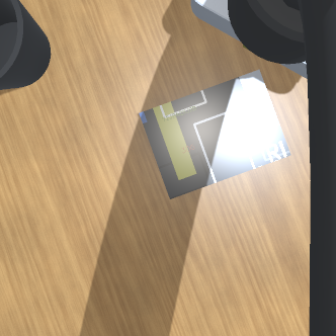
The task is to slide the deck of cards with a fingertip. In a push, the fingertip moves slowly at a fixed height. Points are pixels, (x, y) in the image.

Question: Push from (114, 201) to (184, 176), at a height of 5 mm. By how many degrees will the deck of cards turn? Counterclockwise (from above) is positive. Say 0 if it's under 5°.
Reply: 14
